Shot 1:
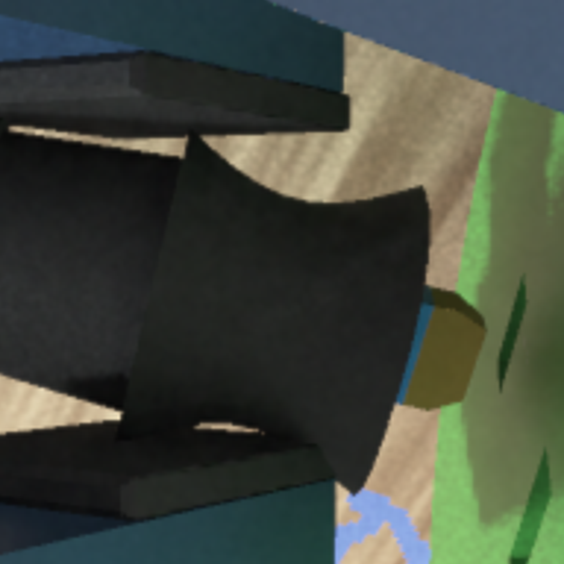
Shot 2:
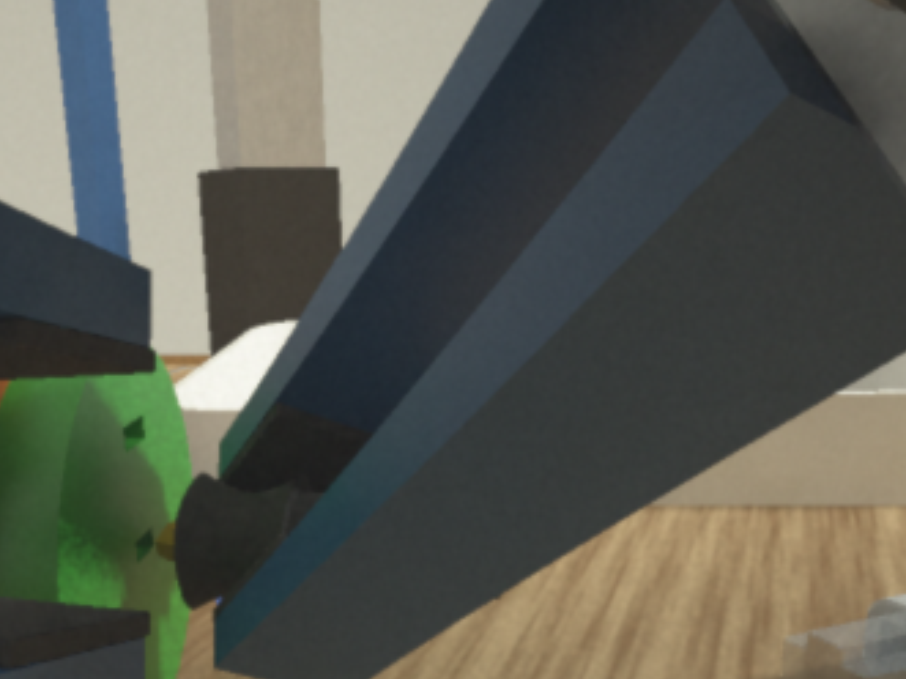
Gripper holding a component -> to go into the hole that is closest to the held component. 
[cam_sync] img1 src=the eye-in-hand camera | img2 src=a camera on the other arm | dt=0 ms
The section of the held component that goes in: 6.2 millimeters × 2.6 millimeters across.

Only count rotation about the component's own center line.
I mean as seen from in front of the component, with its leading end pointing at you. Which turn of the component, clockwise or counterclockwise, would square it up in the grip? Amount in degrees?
24 degrees clockwise

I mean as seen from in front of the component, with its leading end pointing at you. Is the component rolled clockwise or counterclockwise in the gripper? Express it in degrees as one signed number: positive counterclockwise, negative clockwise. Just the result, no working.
24
